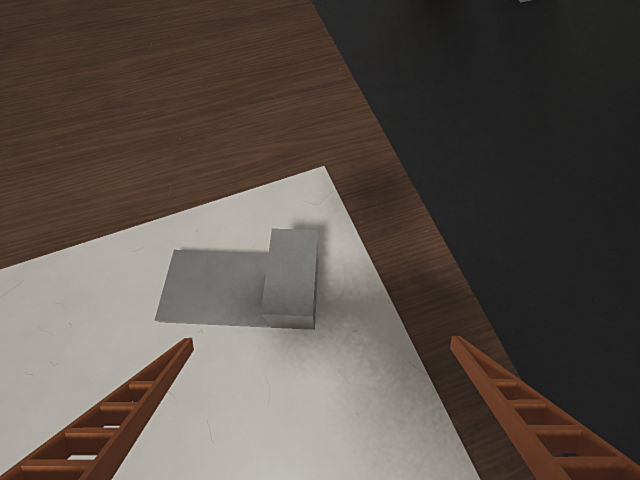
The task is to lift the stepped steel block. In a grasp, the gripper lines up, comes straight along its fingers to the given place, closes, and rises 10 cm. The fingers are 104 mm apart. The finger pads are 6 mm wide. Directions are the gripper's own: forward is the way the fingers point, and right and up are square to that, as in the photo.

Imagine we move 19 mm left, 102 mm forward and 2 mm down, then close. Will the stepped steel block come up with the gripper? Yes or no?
Yes

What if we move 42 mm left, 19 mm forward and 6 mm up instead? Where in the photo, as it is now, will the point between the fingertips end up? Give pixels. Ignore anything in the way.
(230, 308)

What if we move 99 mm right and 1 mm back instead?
(570, 342)

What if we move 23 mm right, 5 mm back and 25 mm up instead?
(384, 291)

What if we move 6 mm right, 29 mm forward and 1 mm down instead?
(334, 308)
